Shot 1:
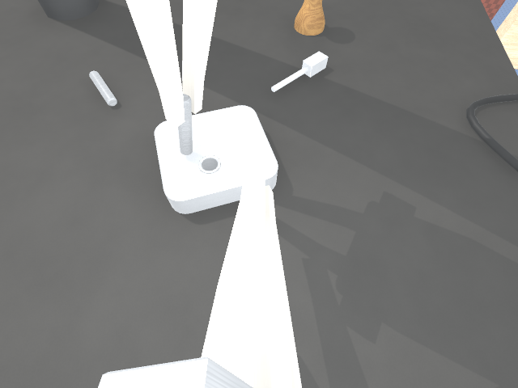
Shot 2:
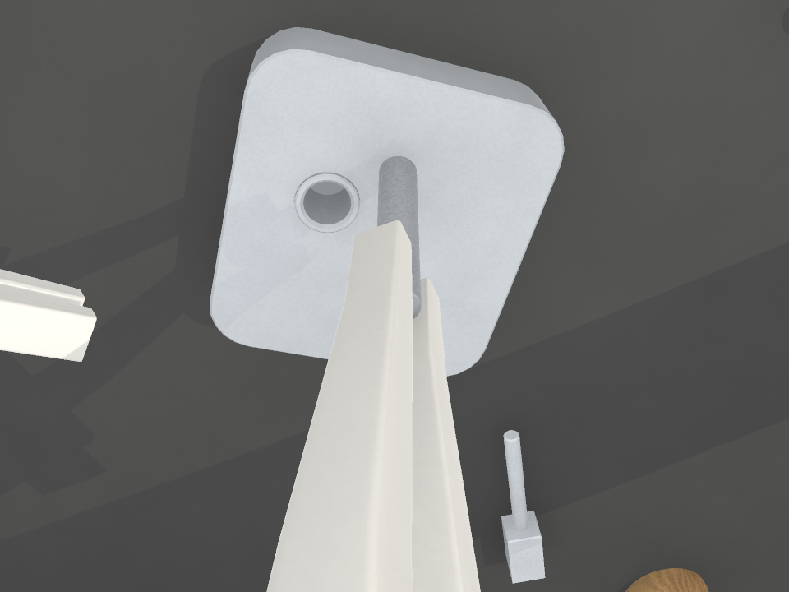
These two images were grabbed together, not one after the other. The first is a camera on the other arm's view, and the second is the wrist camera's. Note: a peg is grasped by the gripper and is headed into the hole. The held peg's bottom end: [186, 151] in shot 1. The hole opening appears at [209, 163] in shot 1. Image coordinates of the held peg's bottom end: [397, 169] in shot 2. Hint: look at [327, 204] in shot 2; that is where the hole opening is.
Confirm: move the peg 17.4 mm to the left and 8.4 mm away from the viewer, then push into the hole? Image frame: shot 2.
Not yet. Swing the peg's back end 5 degrees to the right and 8 degrees toward the viewer, pivoting on its tip. Then make that move, and guide it straight in.
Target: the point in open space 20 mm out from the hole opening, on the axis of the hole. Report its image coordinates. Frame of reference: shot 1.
[205, 145]
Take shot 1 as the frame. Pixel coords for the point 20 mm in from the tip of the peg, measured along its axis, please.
[185, 132]
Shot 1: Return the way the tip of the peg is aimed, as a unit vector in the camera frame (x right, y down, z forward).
[-0.18, 0.51, 0.84]
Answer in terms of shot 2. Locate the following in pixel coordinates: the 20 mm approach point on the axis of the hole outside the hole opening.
[327, 245]
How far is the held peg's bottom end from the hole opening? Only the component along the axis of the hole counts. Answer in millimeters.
2.0 mm
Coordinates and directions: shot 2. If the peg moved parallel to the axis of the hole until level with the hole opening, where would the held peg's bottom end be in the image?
[397, 166]
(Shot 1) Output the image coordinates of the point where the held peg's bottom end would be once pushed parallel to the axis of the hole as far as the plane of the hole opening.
[187, 153]
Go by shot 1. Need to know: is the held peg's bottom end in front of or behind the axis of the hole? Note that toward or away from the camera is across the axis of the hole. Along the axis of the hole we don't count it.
Behind
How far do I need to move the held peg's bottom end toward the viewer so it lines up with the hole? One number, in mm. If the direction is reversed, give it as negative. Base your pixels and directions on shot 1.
14.1
